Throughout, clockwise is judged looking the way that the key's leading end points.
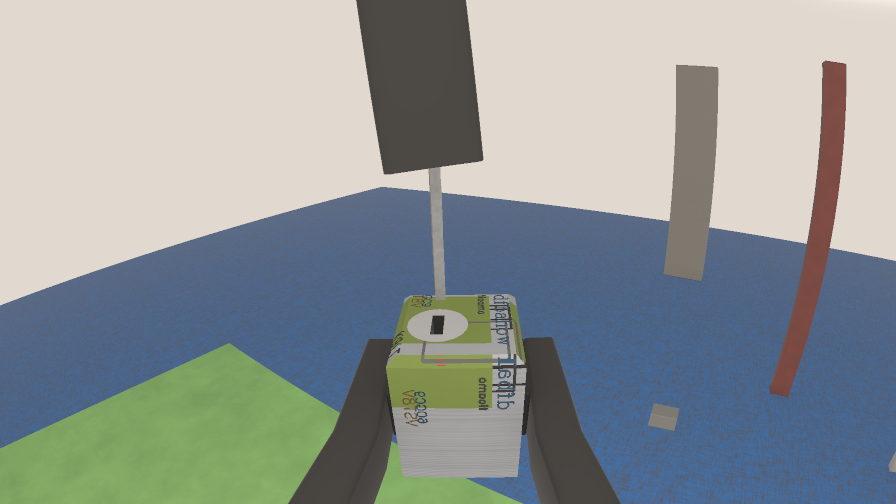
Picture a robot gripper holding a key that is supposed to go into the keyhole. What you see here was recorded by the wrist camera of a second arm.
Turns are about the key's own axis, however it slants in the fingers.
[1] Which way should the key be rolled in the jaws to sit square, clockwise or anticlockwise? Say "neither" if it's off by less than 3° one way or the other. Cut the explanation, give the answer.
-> neither
